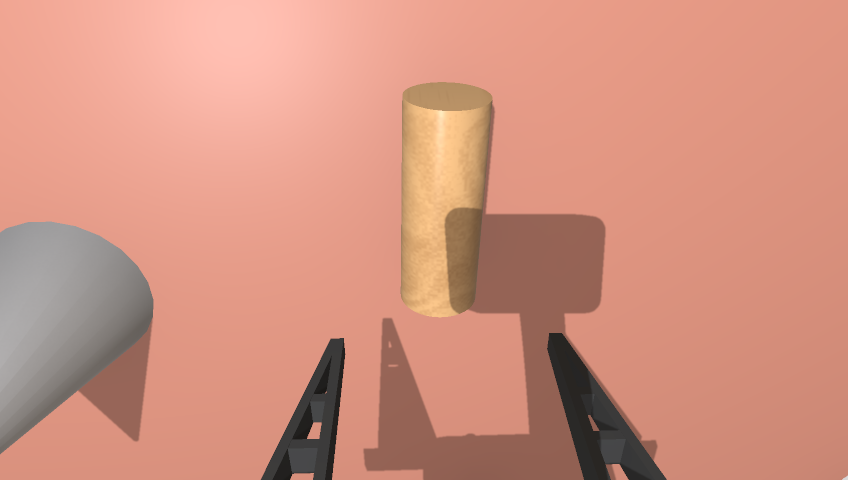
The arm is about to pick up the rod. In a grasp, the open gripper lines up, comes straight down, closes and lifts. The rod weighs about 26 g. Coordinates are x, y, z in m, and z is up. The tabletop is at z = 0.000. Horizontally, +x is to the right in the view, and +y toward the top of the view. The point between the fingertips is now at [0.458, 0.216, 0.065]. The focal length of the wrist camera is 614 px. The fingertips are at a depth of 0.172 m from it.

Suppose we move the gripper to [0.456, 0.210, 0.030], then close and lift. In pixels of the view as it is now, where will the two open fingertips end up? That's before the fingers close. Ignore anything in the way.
[350, 291] and [521, 287]

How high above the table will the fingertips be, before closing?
0.030 m

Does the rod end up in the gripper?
No.

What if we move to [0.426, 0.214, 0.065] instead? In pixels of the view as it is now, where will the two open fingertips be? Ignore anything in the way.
[230, 353] and [434, 348]

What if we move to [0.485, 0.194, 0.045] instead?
[439, 355] and [613, 350]

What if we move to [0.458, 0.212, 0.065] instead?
[345, 357] and [546, 351]

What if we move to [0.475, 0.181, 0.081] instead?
[410, 477] and [608, 471]
